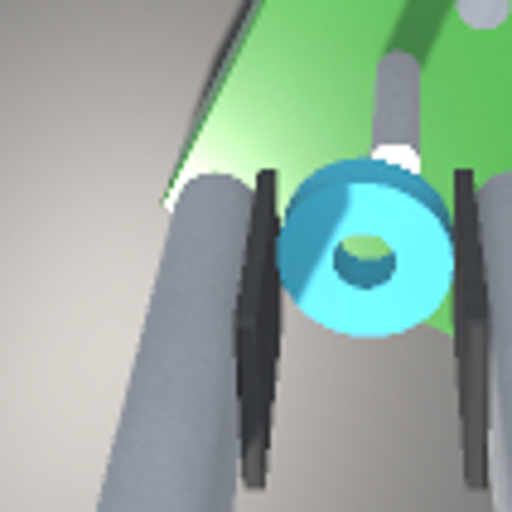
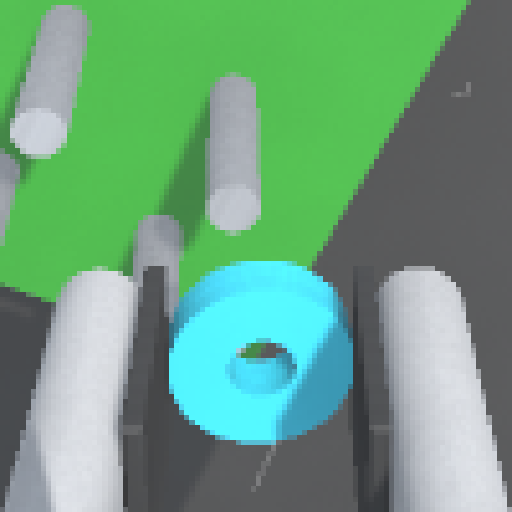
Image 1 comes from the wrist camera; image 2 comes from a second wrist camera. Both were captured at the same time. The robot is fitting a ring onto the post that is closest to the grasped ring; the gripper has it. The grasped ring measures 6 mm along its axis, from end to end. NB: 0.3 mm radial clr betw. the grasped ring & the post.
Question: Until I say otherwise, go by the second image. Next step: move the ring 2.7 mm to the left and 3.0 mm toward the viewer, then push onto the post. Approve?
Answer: Not yet. Swing the ring's rear end 2 degrees to the left, pivoting on its leading end. Then make that move, and slide it straight on.
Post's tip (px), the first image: (394, 166)
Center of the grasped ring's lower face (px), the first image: (368, 232)
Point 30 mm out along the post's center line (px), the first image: (388, 307)
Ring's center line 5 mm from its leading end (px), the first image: (364, 257)
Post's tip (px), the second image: (233, 209)
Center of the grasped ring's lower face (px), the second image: (258, 334)
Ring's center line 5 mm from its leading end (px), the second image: (261, 365)
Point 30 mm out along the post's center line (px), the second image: (234, 376)
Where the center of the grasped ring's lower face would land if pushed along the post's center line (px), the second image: (255, 228)
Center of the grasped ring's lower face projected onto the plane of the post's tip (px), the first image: (374, 146)
